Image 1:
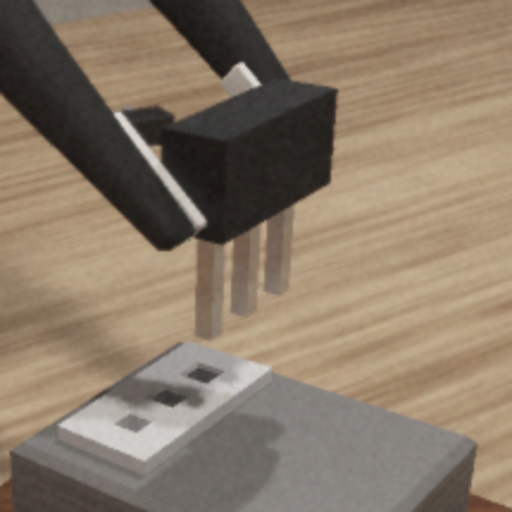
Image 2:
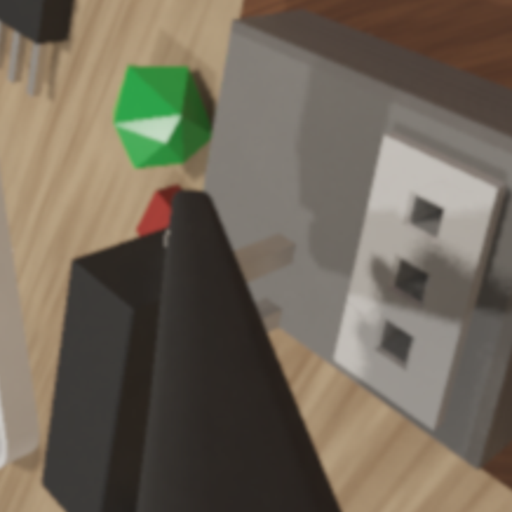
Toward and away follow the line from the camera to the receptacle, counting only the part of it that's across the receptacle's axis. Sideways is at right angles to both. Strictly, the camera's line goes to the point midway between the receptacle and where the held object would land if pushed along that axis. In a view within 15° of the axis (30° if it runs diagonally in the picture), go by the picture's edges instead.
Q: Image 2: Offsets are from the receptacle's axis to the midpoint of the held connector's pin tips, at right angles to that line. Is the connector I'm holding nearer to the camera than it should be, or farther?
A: It's farther than it should be.
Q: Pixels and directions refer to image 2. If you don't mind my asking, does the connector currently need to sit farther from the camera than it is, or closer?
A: closer
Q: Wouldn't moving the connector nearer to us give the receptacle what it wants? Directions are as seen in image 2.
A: Yes
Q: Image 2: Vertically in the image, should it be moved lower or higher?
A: Lower
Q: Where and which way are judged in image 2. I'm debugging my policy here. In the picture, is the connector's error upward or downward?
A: Upward
